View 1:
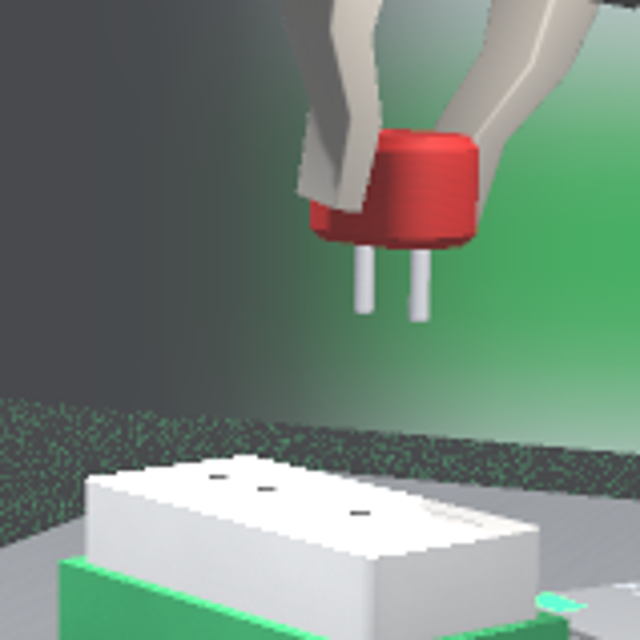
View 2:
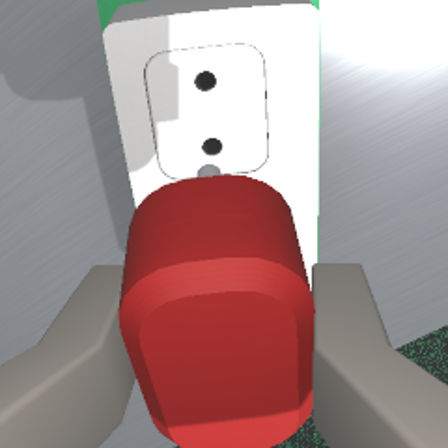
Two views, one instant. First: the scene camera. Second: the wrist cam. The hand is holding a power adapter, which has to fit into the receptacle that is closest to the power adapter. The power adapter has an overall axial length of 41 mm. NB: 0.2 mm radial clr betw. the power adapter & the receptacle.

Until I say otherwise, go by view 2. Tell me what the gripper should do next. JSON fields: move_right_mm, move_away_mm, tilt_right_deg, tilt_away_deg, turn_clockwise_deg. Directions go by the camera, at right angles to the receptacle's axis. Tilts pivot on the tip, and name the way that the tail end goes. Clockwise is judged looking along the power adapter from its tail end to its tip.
{"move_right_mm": 0.0, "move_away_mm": -0.1, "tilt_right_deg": 0, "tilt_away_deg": 0, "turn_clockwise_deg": 0}
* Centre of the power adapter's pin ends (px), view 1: (391, 316)
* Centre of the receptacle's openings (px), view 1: (387, 520)
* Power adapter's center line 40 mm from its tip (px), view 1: (394, 136)
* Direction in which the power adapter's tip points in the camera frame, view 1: [0.00, 0.97, 0.25]
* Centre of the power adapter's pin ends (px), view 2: (214, 215)
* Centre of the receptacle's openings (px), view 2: (208, 115)
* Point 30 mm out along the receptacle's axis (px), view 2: (211, 171)
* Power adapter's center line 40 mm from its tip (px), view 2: (226, 382)
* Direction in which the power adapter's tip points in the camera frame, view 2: [-0.15, -0.70, 0.69]
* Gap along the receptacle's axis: 46.8 mm
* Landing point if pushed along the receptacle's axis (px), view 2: (209, 115)
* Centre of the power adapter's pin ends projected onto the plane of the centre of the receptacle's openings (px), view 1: (386, 520)
